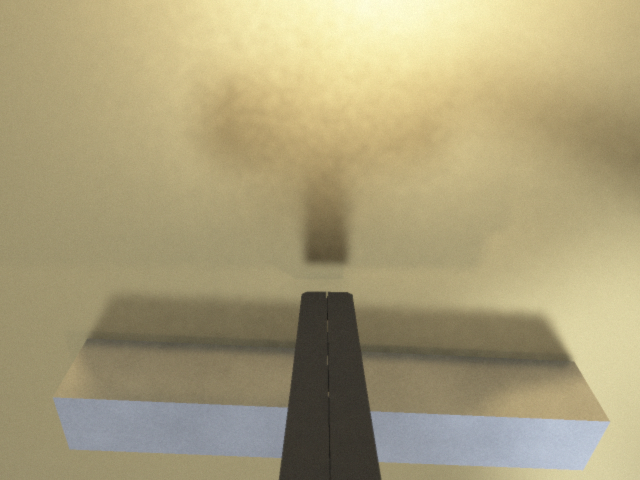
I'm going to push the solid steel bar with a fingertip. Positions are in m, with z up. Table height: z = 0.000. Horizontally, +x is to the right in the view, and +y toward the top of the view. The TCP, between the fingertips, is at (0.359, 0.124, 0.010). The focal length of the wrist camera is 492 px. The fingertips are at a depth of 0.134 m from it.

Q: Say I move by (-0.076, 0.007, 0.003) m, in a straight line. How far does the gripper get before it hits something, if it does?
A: All the way

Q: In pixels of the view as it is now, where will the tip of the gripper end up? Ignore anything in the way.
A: (32, 285)

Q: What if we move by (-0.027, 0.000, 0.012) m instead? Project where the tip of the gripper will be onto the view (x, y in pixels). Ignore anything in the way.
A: (220, 326)
